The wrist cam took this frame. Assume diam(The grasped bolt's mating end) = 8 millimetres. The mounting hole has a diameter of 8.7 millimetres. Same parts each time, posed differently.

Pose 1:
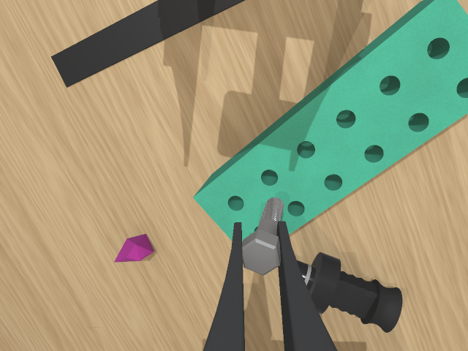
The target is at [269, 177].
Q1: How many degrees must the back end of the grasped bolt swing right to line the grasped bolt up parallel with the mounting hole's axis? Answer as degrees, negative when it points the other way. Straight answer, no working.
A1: 1
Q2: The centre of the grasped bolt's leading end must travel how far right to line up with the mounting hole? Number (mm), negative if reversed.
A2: -6.0
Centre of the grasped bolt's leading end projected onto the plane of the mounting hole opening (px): [280, 182]
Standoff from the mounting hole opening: 29.5 mm

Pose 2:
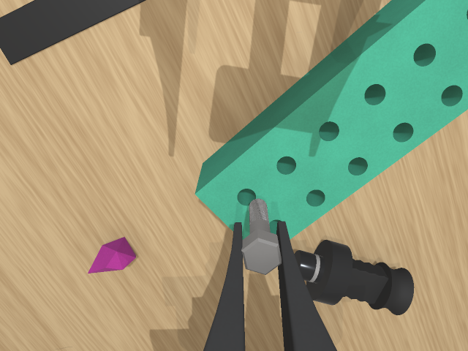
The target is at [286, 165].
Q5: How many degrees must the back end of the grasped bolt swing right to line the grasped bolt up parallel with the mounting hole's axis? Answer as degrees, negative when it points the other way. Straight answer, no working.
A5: 1
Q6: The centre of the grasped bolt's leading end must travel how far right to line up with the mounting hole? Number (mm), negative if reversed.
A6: 16.0
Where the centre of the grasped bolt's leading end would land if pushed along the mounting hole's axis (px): [257, 197]
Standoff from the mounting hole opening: 8.7 mm

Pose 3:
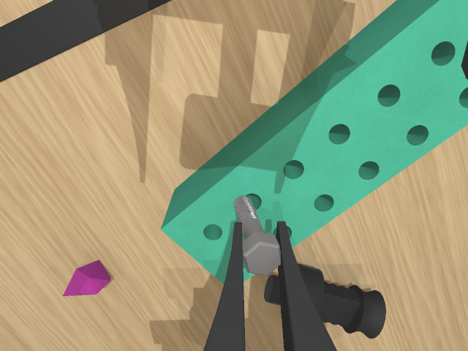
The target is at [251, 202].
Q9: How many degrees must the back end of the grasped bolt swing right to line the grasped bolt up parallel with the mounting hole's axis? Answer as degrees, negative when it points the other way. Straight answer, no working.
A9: -9
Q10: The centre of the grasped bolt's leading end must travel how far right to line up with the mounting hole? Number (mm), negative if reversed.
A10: 4.0
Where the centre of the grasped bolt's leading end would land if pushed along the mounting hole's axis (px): [242, 202]
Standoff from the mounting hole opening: 1.3 mm
